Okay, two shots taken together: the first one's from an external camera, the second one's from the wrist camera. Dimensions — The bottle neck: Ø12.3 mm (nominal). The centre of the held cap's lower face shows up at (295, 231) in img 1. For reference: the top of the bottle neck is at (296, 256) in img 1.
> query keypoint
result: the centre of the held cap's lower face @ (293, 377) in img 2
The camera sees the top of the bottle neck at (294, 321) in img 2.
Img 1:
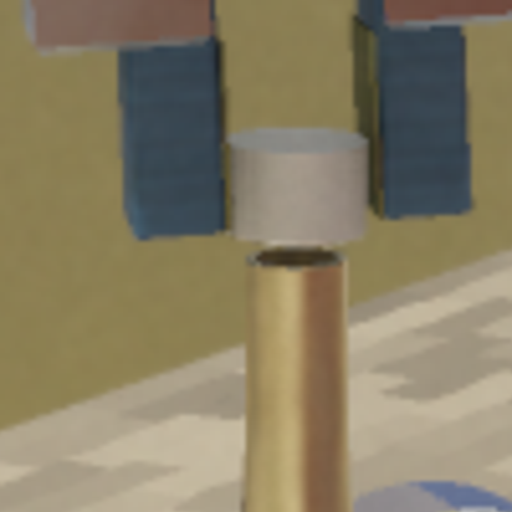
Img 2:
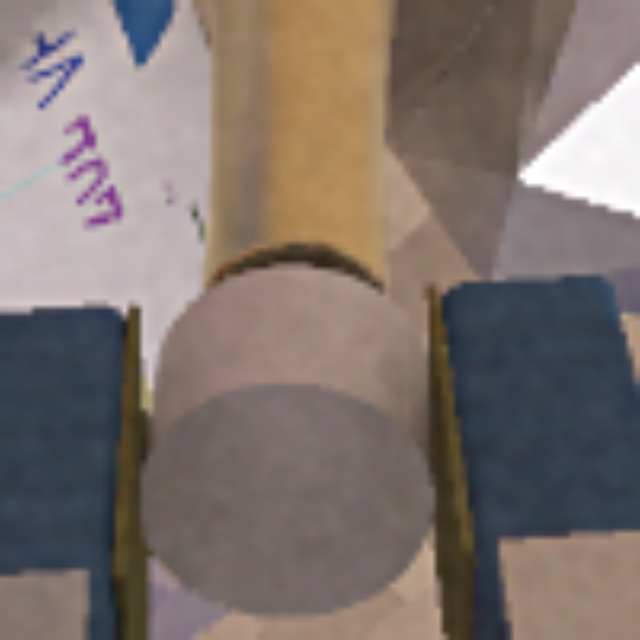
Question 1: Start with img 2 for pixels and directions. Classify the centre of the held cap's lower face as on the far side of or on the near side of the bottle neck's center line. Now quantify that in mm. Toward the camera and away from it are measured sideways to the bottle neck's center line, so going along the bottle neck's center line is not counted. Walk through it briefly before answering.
Img 2: leading end at (293, 377), bottle neck at (294, 321)
Img 1: leading end at (295, 231), bottle neck at (296, 256)
Let g be the gap along the axis, d the offset away from img 2's camera, and s the offset to the right in img 2
s ≈ 0.0 mm
In img 2 it looks 3.4 mm out along the axis: 0.62 g + 0.79 d = 3.4
In img 1 it looks 3.0 mm out along the axis: 0.98 g + 0.21 d - 0.02 s = 3.0
Solving: g = 2.6 mm, d = 2.3 mm
Answer: Far side, 2.3 mm
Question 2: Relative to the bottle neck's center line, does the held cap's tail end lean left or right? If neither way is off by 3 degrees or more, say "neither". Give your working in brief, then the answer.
Leading end at (293, 377)
10 mm back along its center line: (286, 490)
If it were straight, that would be at (290, 490)
The difference has a component of 3.9 px left
At about 16.97 px/mm, that's 3.9 / 16.97 = 0.2 mm
Its tail end leans asin(0.2 / 10) = 1° that way, so its leading end points right
Answer: neither
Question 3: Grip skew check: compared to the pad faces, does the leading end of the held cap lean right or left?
Right
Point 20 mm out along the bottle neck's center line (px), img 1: (295, 91)
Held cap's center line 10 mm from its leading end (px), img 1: (296, 148)
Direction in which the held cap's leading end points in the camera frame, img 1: [-0.02, 1.00, -0.01]
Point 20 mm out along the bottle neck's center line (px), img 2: (289, 552)
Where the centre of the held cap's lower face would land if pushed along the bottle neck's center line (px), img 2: (293, 350)
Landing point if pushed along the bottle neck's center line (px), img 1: (295, 252)
